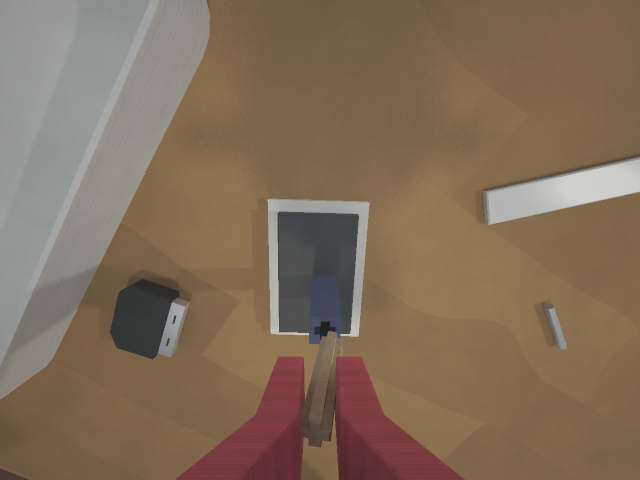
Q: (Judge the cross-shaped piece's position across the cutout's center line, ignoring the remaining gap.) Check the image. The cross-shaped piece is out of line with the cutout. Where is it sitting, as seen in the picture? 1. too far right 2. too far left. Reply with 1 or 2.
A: 1
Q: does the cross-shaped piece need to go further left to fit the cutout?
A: yes
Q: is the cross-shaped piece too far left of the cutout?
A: no
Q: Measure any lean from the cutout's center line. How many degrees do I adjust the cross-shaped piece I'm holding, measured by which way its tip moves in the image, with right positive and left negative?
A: -9°
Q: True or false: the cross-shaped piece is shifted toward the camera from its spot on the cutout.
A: False
